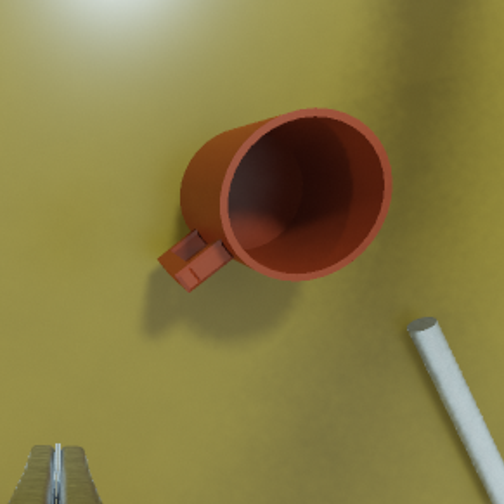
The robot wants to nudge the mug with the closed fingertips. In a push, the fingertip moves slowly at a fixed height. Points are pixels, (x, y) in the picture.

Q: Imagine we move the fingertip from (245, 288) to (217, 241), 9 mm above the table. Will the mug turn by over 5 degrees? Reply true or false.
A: true

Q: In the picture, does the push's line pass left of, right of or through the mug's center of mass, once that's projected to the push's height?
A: Left of it

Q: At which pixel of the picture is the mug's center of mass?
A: (255, 202)

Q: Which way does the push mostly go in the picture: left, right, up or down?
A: up
